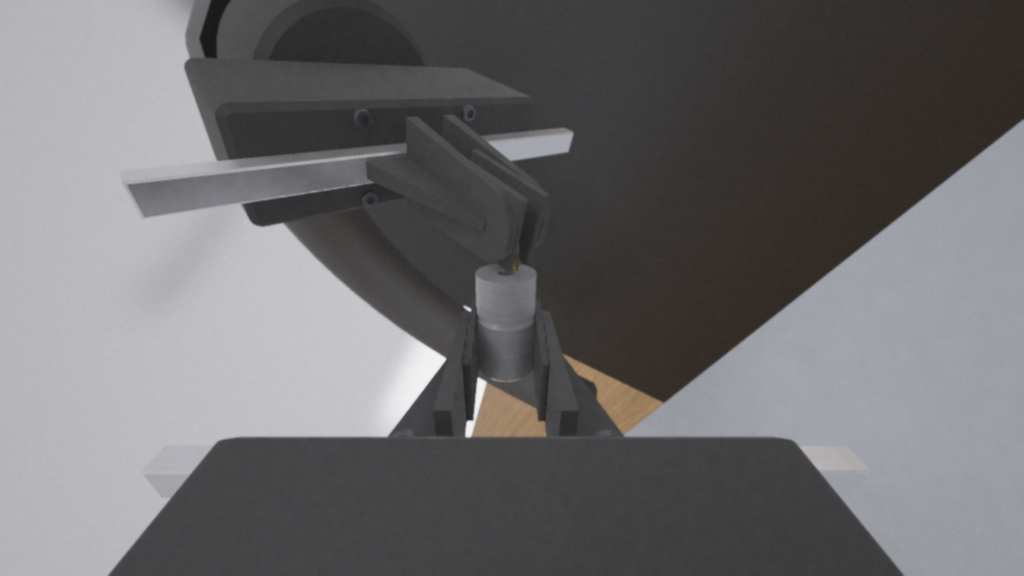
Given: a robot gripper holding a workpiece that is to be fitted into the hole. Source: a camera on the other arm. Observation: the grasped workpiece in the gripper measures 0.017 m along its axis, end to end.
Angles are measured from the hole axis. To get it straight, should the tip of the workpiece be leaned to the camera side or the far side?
Lean it 15° to the camera side.
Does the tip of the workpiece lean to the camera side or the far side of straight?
It leans to the far side, by 15°.
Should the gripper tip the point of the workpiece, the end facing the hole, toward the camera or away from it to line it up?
Toward the camera
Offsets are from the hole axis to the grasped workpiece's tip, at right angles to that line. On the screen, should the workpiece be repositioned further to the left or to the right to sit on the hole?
It should be repositioned further to the left.
